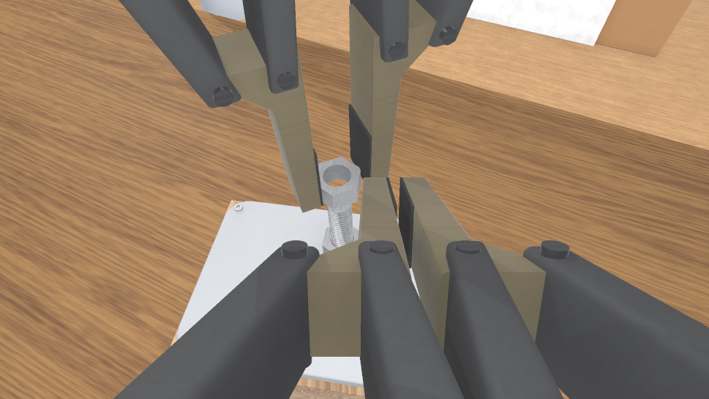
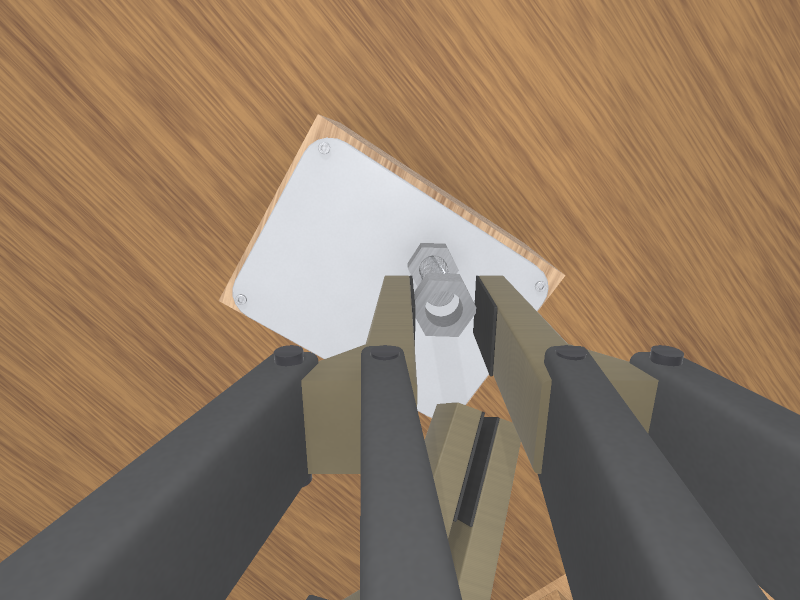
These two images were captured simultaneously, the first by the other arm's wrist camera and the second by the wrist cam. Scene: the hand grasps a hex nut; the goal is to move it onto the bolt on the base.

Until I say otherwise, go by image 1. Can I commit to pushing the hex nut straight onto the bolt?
Yes. It's lined up and straight, so slide it straight on.
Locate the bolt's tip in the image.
[339, 202]
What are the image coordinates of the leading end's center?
[338, 190]
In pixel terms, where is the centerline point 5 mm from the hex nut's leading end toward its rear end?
[337, 181]
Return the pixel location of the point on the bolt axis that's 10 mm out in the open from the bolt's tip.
[338, 186]
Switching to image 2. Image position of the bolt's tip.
[439, 291]
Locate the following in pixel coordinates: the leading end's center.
[441, 299]
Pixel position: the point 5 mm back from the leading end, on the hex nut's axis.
[442, 305]
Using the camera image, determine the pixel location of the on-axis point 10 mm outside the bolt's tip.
[442, 302]
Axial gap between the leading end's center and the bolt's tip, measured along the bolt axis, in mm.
8 mm
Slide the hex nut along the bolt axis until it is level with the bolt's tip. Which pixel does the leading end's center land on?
[439, 291]
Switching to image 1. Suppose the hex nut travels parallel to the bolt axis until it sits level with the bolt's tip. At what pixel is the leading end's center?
[339, 202]
